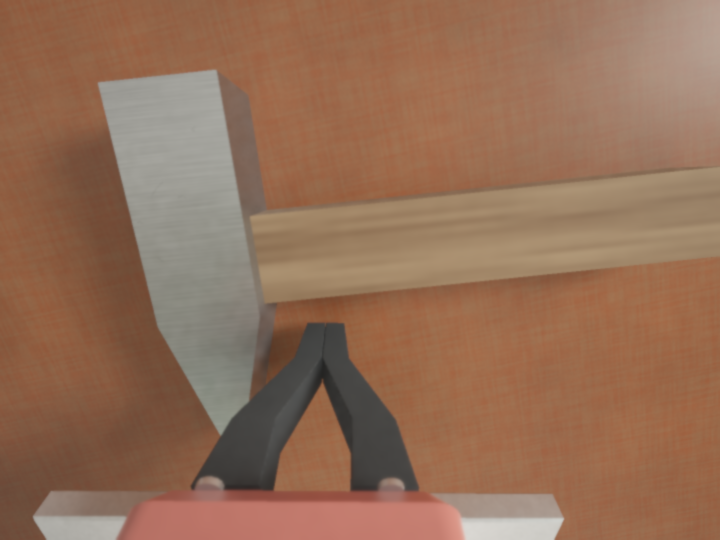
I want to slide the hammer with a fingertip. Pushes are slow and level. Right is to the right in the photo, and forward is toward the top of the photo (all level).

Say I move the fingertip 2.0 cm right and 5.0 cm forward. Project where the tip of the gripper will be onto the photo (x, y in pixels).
(381, 196)

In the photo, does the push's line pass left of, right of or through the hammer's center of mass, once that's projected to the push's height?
Right of it

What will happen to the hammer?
It slides, and turns counterclockwise by about 30° (seen from above).
